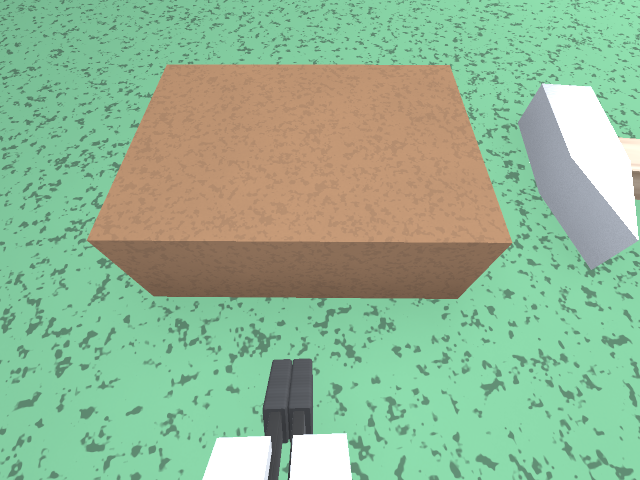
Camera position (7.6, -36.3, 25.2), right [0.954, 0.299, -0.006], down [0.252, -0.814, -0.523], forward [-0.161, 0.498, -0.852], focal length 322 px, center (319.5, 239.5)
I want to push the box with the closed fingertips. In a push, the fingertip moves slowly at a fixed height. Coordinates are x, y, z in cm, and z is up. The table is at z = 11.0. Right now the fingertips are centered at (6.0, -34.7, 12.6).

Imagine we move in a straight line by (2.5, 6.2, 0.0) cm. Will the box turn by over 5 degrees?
Yes.

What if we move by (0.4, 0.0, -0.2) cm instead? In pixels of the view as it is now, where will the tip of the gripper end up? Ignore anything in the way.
(303, 378)
